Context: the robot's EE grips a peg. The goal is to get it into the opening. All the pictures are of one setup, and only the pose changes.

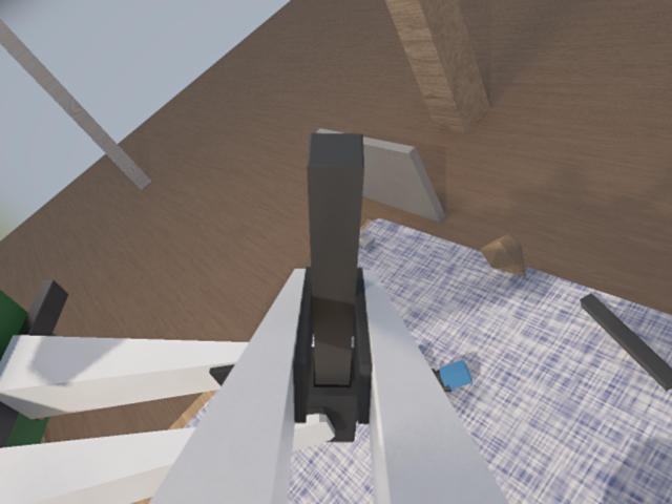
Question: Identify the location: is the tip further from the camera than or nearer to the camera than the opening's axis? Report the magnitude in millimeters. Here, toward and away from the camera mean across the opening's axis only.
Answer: 0.0 mm
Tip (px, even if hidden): [332, 370]
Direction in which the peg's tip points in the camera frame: [-0.01, 0.66, 0.75]

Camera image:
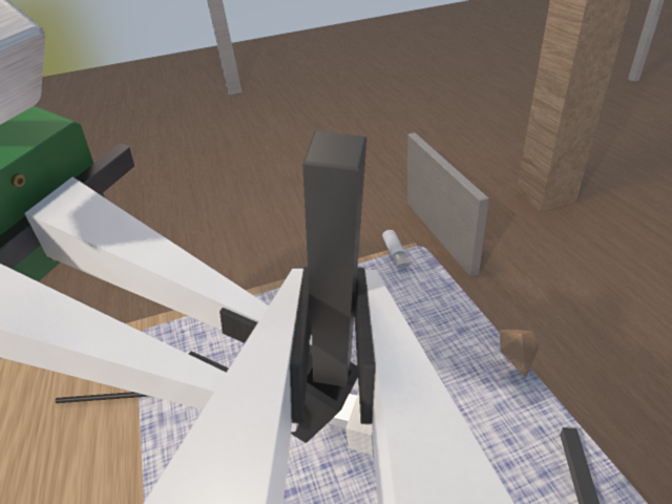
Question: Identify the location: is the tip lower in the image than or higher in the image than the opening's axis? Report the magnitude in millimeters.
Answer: Higher, 1.3 mm
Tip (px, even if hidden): [332, 370]
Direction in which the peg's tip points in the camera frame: [-0.01, 0.66, 0.75]
